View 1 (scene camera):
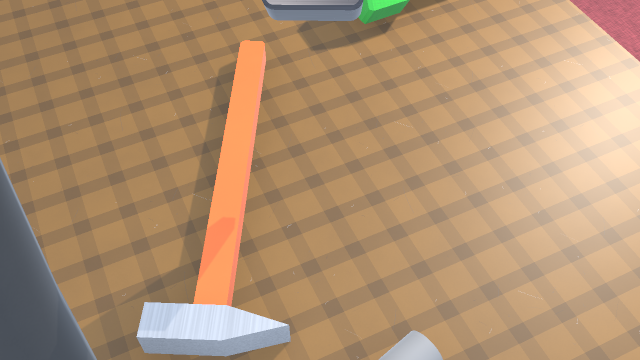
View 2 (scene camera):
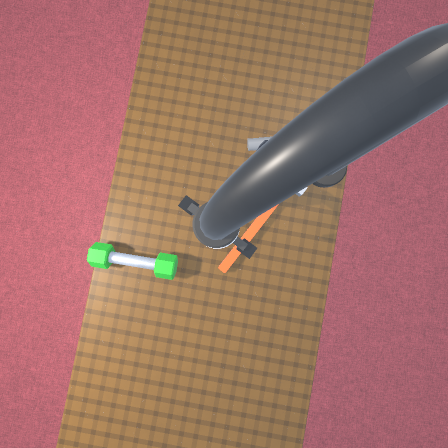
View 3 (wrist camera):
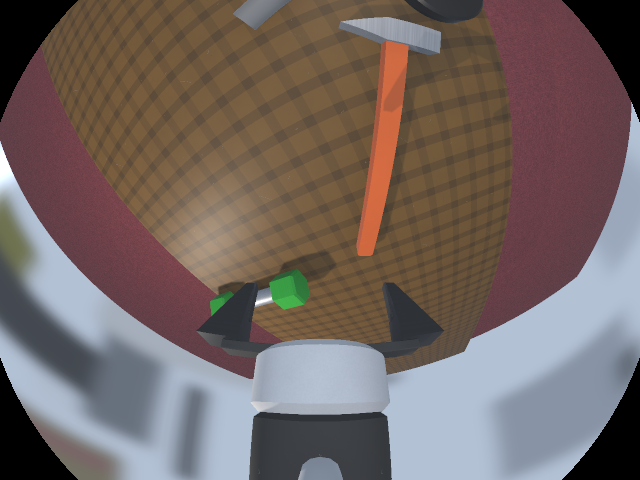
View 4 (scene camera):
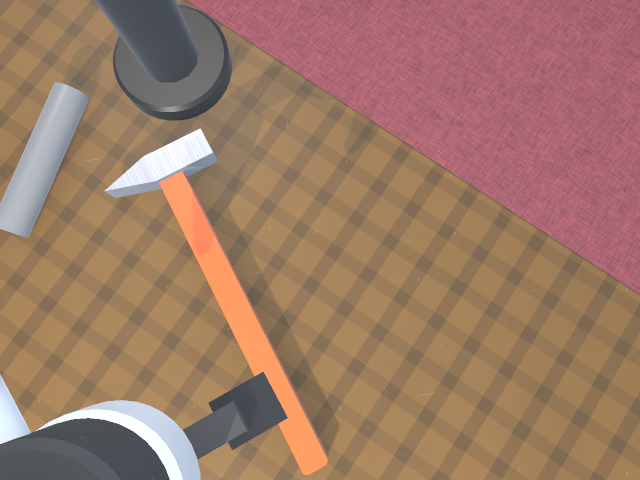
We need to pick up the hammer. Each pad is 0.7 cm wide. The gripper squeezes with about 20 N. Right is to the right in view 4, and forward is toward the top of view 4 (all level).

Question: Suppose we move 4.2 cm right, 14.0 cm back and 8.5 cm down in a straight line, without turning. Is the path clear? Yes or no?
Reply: No
